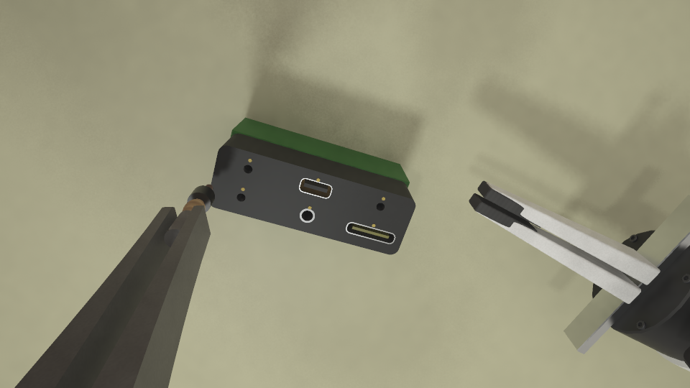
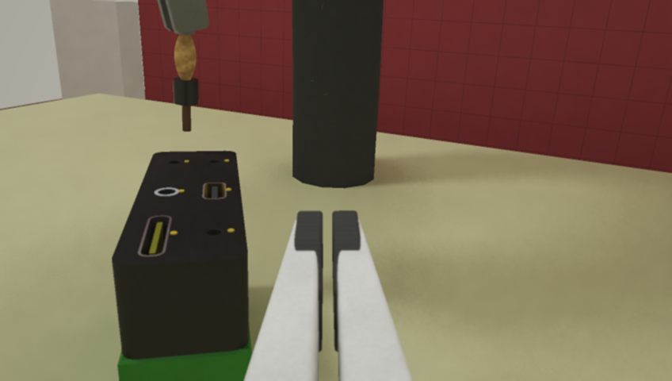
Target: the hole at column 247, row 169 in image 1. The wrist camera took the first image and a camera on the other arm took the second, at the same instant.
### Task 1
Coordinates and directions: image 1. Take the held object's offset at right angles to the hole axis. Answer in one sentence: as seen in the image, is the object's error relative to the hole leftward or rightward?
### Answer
Its error is leftward.

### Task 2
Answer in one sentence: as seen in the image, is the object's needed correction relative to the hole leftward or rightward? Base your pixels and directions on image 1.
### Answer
Its needed correction is rightward.

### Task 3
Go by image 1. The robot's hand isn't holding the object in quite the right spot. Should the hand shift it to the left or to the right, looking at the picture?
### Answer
It should shift it to the right.

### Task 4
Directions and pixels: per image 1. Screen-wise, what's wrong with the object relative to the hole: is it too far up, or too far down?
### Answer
It's too far down on the screen.

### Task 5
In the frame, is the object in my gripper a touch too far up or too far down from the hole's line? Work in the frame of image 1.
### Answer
down

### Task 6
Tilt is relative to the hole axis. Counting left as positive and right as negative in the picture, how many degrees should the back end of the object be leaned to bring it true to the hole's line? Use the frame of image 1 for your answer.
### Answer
4°

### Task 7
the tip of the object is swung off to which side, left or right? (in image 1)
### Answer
left
